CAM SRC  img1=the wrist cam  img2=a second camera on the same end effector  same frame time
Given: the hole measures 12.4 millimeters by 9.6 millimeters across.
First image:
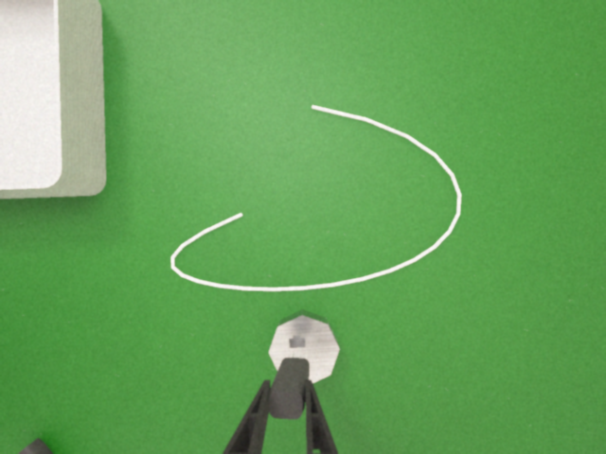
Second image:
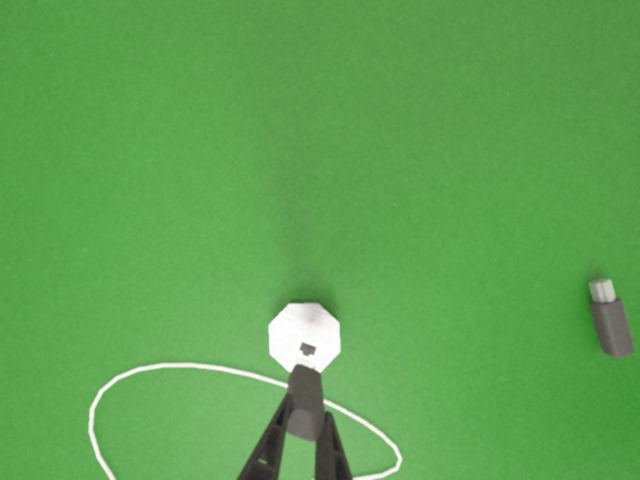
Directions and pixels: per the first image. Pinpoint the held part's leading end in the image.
(297, 359)
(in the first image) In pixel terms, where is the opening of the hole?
(297, 342)
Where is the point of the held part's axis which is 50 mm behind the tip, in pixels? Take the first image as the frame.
(287, 398)
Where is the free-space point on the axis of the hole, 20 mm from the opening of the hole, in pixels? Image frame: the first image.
(296, 354)
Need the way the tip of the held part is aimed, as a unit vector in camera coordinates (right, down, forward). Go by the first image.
[0.09, 0.06, 0.99]
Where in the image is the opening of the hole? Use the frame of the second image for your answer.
(307, 348)
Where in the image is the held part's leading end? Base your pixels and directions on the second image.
(304, 364)
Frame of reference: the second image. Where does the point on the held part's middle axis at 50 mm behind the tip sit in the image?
(305, 416)
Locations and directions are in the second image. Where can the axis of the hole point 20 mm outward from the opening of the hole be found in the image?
(307, 359)
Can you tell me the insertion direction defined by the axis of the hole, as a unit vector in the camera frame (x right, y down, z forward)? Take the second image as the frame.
[-0.01, -0.02, 1.00]
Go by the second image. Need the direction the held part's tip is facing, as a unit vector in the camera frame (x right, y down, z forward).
[-0.05, -0.09, 0.99]
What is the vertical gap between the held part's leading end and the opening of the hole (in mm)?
28.5 mm
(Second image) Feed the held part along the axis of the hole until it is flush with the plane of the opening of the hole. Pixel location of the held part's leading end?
(306, 347)
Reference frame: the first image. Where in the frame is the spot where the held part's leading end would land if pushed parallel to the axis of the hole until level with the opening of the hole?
(299, 343)
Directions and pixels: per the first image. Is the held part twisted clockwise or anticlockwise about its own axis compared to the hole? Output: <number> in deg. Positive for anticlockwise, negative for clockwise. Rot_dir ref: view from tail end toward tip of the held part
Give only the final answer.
-3
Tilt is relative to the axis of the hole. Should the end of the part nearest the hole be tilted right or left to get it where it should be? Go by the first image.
left
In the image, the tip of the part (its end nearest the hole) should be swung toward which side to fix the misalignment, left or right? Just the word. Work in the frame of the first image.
left
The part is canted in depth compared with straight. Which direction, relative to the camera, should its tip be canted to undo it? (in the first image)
Toward the camera
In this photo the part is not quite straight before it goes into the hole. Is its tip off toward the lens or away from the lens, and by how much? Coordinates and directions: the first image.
Away from the lens, 3°
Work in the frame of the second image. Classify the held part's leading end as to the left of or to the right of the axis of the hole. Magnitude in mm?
Left, 1.4 mm
